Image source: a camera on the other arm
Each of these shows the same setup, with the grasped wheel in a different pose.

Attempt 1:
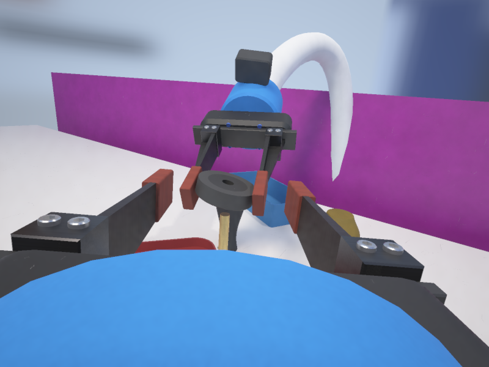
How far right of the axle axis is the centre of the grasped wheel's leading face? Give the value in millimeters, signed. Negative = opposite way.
-2
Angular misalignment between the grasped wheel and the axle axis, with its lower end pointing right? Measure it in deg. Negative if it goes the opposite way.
-12
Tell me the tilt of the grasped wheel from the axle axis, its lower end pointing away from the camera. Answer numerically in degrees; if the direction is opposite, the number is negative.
3
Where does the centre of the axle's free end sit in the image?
(225, 214)
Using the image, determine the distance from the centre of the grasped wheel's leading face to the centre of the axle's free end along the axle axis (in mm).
16 mm

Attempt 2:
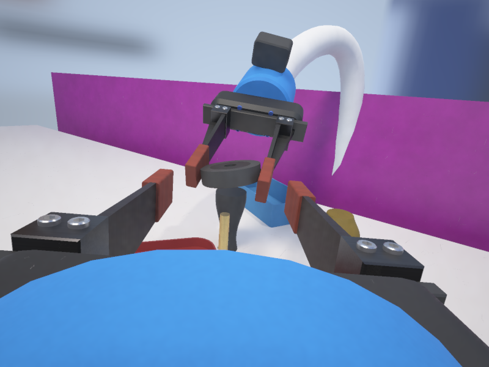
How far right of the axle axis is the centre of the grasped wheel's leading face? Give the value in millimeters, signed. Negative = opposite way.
4
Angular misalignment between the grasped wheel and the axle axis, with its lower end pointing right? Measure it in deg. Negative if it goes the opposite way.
10
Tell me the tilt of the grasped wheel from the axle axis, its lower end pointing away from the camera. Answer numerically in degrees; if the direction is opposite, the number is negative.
-5
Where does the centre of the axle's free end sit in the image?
(225, 214)
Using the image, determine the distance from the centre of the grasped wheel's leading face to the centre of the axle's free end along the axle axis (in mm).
30 mm

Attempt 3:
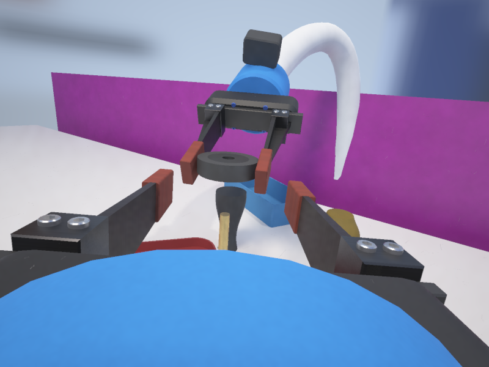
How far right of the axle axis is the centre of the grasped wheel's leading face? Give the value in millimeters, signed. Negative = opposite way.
0
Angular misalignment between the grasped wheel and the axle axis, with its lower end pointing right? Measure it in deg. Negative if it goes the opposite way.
0
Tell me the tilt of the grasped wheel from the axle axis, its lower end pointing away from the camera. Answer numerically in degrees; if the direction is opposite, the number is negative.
0
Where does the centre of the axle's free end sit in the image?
(225, 214)
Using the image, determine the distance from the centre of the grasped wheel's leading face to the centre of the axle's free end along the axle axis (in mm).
36 mm

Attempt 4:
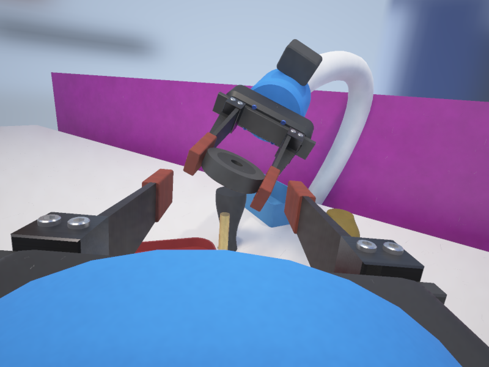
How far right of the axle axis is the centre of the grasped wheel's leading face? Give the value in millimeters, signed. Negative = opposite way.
2
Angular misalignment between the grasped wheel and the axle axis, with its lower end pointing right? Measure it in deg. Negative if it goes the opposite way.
-22
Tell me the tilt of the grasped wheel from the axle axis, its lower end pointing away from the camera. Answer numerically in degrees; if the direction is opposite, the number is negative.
4
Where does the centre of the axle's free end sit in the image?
(225, 214)
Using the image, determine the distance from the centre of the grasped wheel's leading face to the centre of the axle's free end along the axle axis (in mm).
35 mm

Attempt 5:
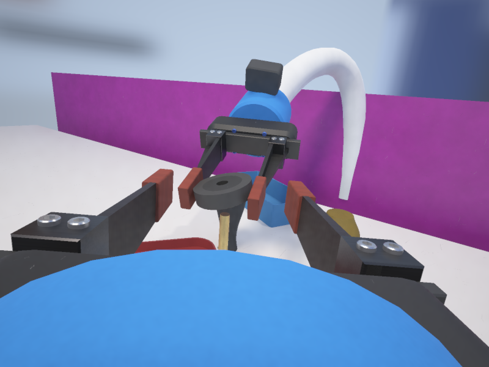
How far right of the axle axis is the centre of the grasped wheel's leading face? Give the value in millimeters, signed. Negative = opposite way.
-1
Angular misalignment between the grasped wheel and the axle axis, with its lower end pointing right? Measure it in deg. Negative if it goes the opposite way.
14
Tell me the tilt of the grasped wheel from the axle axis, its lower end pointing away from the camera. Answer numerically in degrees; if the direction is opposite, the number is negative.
2
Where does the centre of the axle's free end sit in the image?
(225, 214)
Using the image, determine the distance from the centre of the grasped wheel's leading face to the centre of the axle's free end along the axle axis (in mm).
15 mm

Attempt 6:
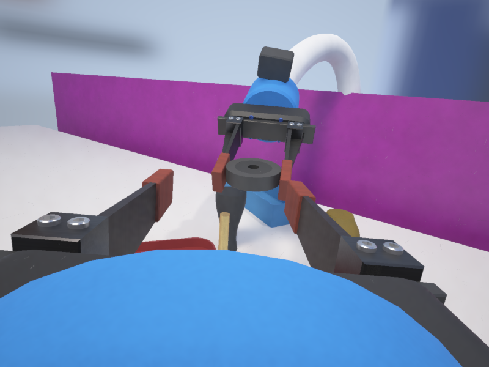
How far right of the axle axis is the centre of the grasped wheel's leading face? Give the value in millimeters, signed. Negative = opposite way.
22
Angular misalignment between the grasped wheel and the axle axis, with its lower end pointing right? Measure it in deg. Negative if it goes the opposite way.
1
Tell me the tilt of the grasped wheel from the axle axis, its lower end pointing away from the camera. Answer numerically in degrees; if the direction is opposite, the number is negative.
6
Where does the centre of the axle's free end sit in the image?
(225, 214)
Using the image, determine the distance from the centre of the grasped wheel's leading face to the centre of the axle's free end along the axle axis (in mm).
25 mm

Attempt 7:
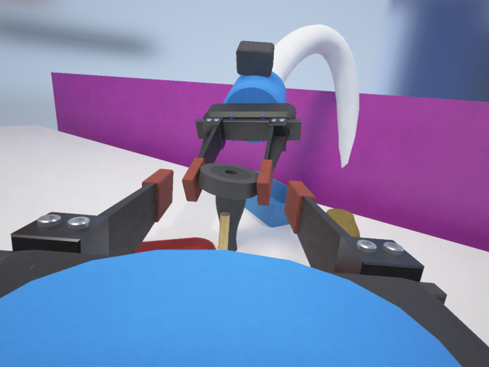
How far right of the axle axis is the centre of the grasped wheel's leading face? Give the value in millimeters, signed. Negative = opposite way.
2
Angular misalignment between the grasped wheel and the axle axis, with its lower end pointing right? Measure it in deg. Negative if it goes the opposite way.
-6
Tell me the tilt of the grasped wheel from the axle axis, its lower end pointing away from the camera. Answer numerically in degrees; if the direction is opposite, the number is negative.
1
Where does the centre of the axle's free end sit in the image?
(225, 214)
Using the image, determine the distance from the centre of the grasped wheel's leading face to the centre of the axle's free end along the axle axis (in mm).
26 mm

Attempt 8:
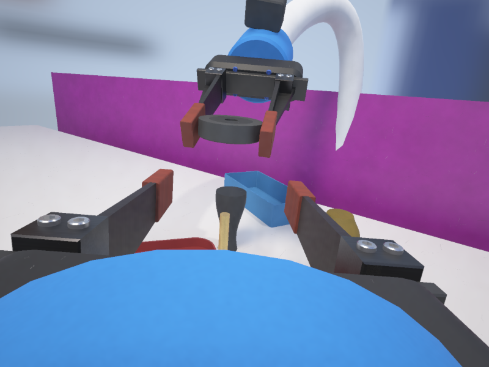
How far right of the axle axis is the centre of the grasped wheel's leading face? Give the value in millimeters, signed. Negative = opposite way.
0
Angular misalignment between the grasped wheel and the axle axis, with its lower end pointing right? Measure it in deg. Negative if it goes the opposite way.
0
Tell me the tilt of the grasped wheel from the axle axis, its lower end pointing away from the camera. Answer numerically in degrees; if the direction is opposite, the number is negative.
3
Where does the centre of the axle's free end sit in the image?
(225, 214)
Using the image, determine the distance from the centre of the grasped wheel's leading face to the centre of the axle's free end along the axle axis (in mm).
67 mm
